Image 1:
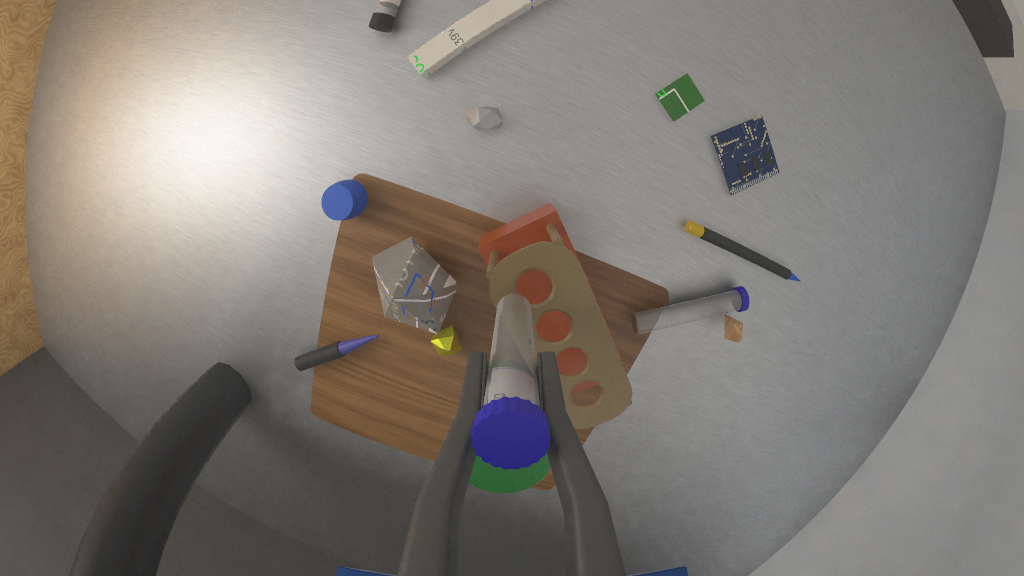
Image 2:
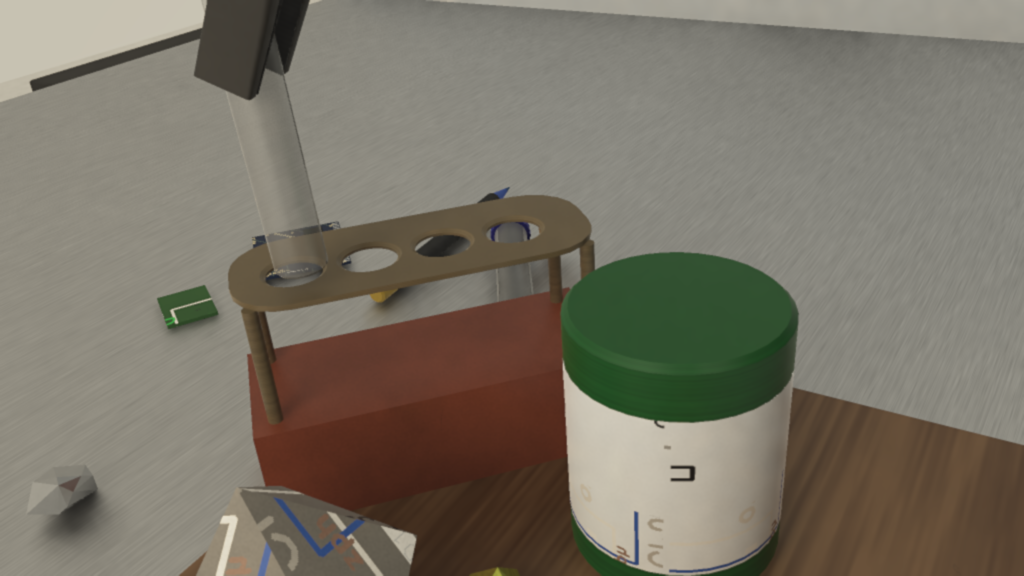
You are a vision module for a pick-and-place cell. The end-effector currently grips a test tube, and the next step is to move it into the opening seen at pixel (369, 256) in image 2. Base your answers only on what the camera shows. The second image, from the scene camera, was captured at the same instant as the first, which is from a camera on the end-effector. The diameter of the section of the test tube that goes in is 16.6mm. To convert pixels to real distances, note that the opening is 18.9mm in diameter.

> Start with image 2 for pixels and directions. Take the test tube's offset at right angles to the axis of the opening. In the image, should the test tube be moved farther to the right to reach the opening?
Yes
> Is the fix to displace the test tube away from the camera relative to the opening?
Yes
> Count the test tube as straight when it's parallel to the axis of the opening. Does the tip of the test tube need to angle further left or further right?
Further left
